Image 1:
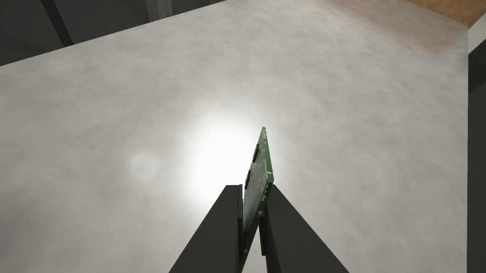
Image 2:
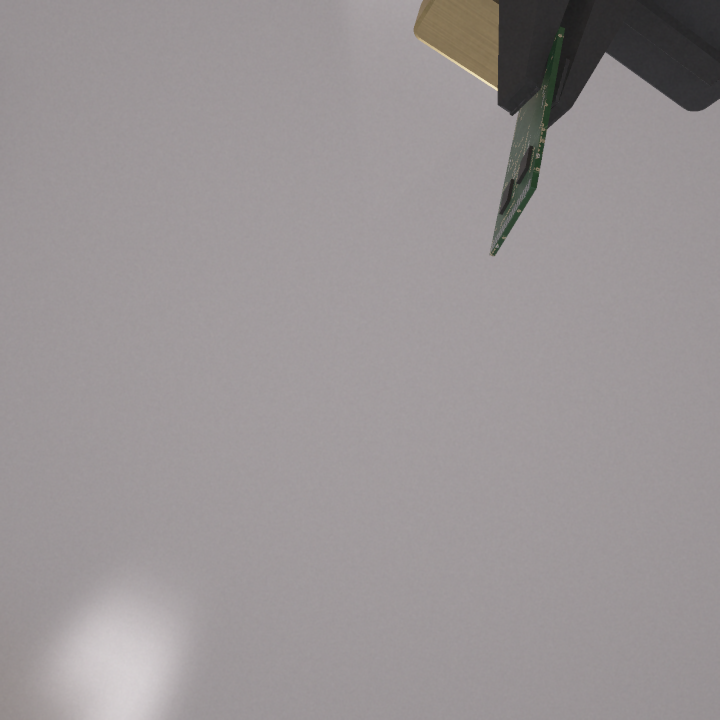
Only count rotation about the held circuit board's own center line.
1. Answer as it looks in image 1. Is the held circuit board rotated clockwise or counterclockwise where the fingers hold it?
Clockwise

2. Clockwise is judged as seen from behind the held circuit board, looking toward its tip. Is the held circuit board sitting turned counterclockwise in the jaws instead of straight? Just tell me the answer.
No

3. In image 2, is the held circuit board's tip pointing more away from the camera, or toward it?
Toward

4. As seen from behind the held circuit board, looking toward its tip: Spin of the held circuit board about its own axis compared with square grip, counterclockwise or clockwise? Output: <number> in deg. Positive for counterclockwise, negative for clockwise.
-16.2
